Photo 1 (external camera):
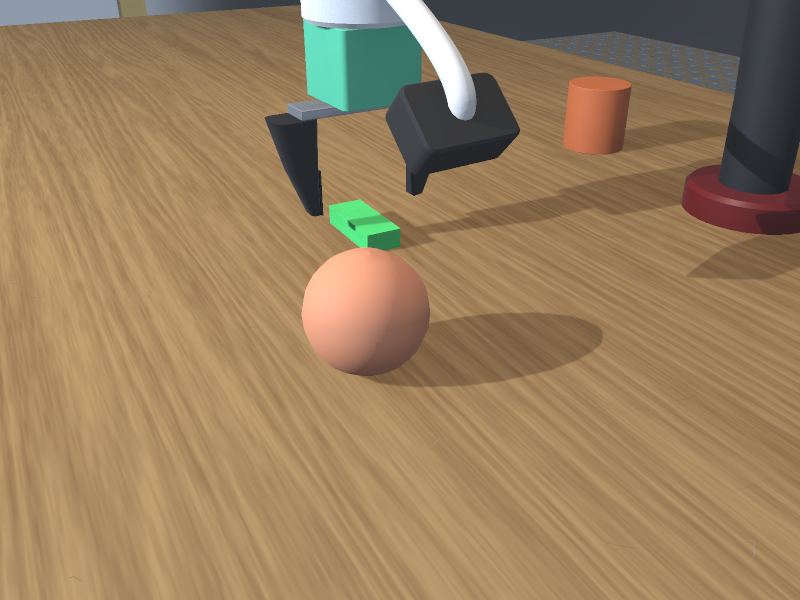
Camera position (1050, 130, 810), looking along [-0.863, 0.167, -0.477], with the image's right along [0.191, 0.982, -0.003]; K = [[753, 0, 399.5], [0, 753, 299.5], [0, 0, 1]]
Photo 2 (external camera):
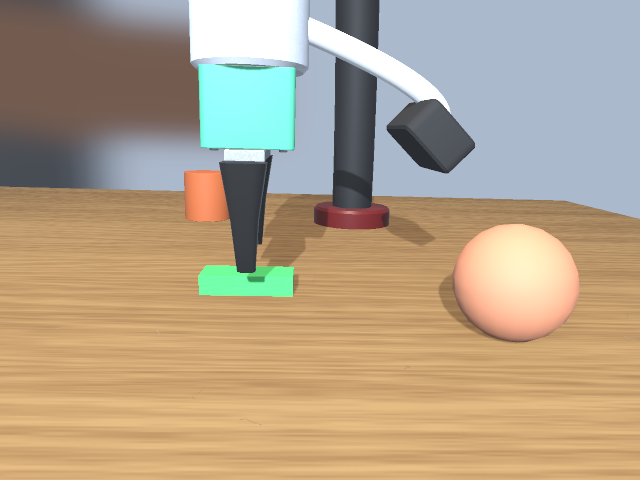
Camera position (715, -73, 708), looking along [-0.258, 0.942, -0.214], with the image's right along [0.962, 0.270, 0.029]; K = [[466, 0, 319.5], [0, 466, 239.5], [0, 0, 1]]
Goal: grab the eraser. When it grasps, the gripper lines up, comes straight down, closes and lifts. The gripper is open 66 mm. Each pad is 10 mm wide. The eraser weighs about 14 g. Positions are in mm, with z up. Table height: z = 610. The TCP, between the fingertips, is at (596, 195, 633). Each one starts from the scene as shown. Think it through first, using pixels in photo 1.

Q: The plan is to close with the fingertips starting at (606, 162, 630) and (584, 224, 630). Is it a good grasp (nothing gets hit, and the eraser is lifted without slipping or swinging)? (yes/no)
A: Open fingertips: (316, 216) and (406, 196)
Their height above the table: 20 mm
Way in: clear.
Between the pads: nothing. They close 8 mm short of it.
Answer: no

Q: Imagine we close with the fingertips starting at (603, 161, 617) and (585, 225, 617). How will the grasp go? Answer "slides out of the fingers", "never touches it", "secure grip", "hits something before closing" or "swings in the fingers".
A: Open fingertips: (316, 233) and (406, 215)
Their height above the table: 7 mm
Way in: clear.
The fingers overlap it by 5 mm from their tips.
Width at the pads: 22 mm
Once gripped, the pads press on it head-on.
Weight: about 14 g
Center of mass: (363, 225), 1 mm horizontally from the middle of where it's gripped
The pads can hold that.
Answer: secure grip

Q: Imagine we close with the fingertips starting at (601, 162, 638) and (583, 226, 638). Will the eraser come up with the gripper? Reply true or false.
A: Open fingertips: (315, 201) and (408, 185)
Their height above the table: 28 mm
Way in: clear.
Between the pads: nothing. They close 16 mm short of it.
Answer: false
